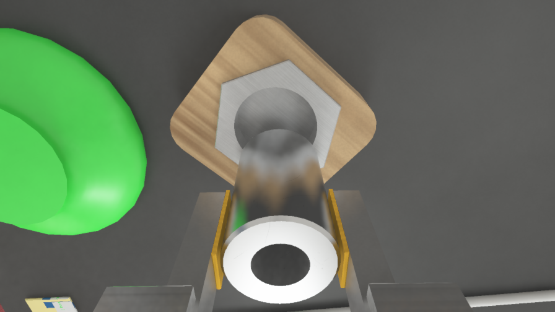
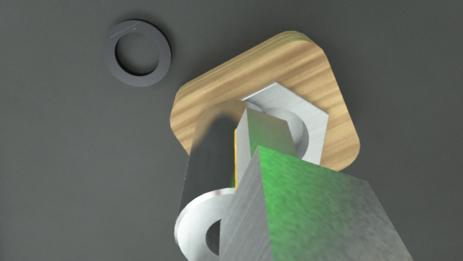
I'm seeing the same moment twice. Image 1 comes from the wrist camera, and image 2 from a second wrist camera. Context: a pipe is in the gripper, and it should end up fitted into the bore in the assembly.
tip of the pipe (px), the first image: [278, 165]
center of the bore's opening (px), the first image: [275, 128]
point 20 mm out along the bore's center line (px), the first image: [273, 150]
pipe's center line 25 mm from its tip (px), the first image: [279, 201]
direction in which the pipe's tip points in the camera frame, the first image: [0.00, -0.48, 0.87]
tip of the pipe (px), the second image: [234, 136]
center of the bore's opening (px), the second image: [270, 143]
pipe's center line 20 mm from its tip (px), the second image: [234, 165]
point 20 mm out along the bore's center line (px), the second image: [278, 170]
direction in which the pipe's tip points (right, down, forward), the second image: [0.00, -0.48, 0.87]
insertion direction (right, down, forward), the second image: [-0.05, -0.47, 0.88]
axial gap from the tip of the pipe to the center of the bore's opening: 1.7 mm
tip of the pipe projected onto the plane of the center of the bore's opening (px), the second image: [234, 134]
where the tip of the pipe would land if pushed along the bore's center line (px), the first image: [279, 163]
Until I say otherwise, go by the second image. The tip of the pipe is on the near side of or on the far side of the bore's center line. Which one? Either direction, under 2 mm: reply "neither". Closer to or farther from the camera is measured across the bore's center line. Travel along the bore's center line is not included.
near side
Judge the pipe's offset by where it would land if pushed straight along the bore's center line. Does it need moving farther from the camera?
Yes.
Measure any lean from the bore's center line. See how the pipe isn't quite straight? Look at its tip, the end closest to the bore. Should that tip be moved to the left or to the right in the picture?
Left
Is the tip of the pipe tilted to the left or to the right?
The tip is tilted to the right.
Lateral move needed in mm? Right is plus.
13.8 mm
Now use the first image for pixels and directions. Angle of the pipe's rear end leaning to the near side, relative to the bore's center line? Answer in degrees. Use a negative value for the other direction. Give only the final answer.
-2
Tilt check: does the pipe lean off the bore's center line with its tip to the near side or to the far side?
near side
